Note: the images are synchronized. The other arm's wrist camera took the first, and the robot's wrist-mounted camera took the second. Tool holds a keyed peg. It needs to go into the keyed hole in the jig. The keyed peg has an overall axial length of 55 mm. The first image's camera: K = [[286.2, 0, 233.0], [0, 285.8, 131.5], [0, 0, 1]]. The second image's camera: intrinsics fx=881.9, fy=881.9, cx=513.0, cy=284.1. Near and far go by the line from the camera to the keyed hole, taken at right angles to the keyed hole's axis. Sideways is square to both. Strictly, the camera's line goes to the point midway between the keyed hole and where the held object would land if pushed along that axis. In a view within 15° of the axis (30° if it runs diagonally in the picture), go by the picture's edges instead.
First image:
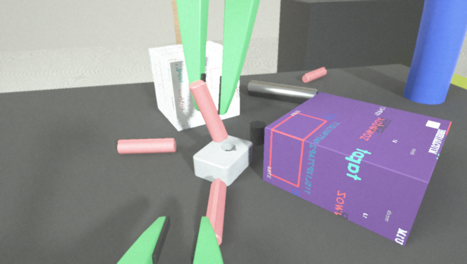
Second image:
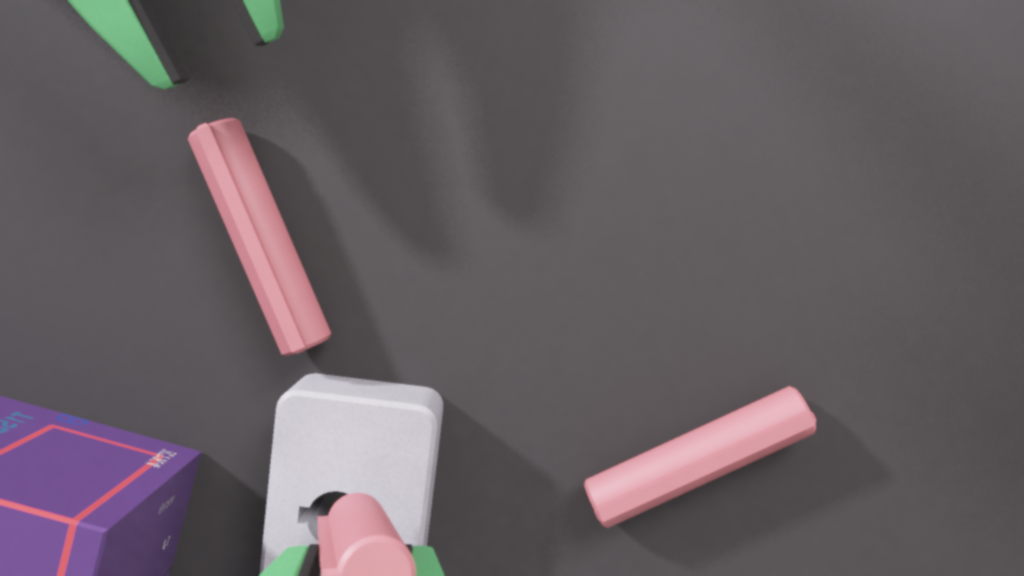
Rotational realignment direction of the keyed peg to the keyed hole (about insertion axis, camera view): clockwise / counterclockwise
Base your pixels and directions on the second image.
clockwise
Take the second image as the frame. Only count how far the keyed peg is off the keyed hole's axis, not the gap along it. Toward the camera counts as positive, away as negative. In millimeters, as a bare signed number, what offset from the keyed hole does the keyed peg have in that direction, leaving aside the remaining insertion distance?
5.6
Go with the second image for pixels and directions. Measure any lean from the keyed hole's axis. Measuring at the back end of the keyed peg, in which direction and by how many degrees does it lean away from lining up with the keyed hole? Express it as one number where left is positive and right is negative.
-6°
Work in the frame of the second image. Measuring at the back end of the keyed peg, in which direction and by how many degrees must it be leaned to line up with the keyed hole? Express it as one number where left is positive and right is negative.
+6°
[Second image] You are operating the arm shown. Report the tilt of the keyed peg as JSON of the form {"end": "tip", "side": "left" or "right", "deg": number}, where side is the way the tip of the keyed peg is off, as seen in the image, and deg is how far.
{"end": "tip", "side": "left", "deg": 6}
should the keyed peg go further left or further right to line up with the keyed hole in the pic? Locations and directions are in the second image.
further left
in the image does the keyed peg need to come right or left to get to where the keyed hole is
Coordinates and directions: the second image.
left
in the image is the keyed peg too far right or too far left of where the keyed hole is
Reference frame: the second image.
too far right
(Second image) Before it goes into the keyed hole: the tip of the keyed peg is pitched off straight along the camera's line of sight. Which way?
Away from the lens
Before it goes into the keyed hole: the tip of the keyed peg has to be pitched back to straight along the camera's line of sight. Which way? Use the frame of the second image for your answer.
Toward the lens
